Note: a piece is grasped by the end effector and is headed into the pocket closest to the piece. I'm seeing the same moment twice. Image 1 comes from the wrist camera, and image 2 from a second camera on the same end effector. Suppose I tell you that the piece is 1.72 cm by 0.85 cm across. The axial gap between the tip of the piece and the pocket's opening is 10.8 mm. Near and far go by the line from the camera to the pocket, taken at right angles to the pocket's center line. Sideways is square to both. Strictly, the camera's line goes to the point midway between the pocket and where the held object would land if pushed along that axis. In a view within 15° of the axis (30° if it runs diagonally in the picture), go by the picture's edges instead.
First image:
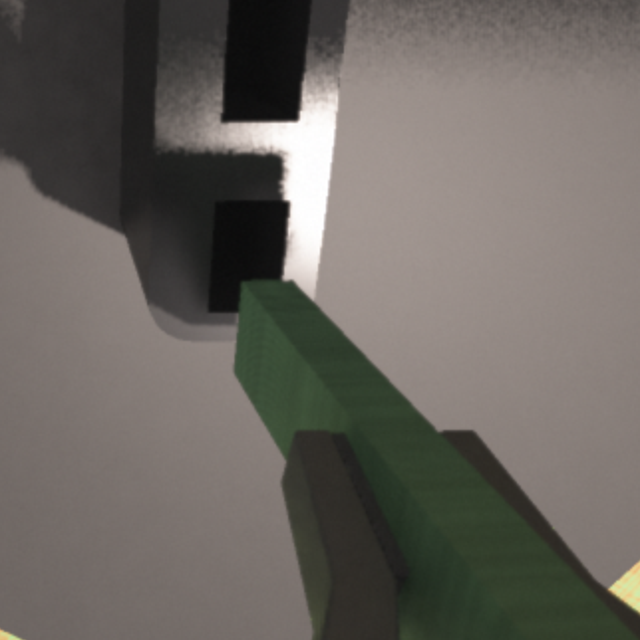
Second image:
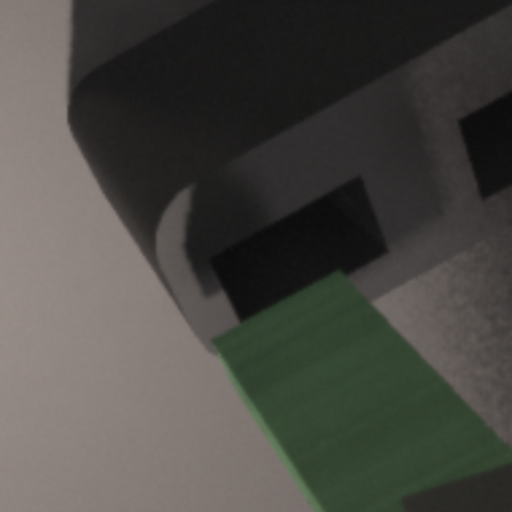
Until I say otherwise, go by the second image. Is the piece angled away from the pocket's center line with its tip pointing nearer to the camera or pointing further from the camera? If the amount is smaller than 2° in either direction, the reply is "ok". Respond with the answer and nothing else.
Nearer
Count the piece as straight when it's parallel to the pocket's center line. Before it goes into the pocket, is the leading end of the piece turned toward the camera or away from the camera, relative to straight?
toward
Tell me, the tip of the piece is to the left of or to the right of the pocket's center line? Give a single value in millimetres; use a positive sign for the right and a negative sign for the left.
-7
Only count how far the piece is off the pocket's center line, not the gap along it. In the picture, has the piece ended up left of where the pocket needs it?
Yes
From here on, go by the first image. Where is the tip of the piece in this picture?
(261, 326)
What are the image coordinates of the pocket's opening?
(248, 258)
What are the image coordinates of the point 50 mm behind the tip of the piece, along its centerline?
(445, 570)
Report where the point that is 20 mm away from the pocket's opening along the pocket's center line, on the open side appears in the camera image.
(286, 310)
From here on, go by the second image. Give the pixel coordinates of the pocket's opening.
(300, 255)
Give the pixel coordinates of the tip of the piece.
(283, 327)
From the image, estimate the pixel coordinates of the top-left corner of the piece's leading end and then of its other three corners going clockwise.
(209, 338), (338, 268), (356, 317), (232, 384)
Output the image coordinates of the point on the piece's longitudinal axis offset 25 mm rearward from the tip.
(401, 477)
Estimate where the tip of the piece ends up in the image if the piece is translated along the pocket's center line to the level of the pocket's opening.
(247, 283)
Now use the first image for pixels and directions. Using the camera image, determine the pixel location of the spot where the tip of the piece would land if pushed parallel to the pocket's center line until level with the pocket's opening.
(243, 297)
